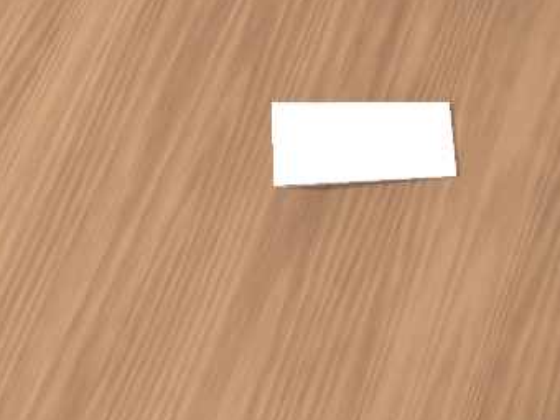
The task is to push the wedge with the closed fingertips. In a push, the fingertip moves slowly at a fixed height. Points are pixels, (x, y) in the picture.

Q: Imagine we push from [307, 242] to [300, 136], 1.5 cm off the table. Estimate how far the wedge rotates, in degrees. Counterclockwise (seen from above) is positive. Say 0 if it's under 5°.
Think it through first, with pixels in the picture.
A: In the picture, it goes mostly up.
The center of mass is at [343, 144].
The push's line passes left of the center of mass.
Pushing up, left of the center of mass, turns it clockwise.
Answer: -48
